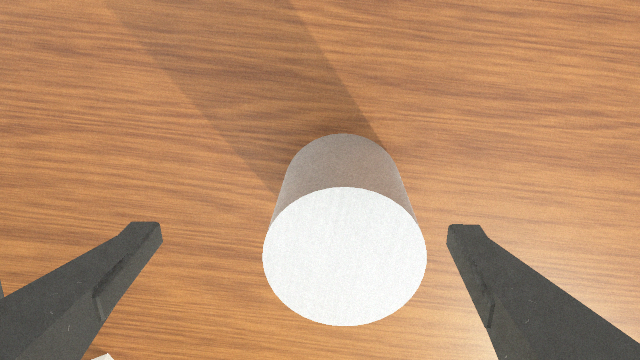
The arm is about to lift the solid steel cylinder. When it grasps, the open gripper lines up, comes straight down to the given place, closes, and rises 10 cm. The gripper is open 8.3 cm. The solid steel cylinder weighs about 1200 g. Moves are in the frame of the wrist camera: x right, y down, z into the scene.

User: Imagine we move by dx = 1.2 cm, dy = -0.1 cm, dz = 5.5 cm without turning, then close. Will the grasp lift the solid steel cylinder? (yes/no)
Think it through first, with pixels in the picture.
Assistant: Open fingertips: [238, 214] and [434, 215]
Their height above the table: 2.8 cm
Way in: clear.
The fingers overlap it by 3.4 cm from their tips.
Width at the pads: 5.6 cm
Once gripped, the pads press on it head-on.
Weight: about 1200 g
Center of mass: [342, 219], 0.2 cm horizontally from the middle of where it's gripped
The pads can hold that.
Answer: yes
